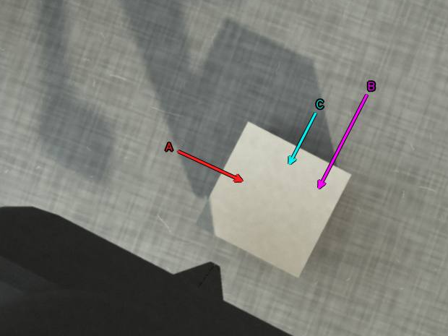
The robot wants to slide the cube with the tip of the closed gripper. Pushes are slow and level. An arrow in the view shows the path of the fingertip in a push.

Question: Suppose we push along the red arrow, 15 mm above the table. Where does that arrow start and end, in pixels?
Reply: From [178, 151] to [241, 180]

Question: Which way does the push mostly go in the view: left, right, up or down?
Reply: right

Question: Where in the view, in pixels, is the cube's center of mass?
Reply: [274, 196]

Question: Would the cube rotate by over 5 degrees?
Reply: No.
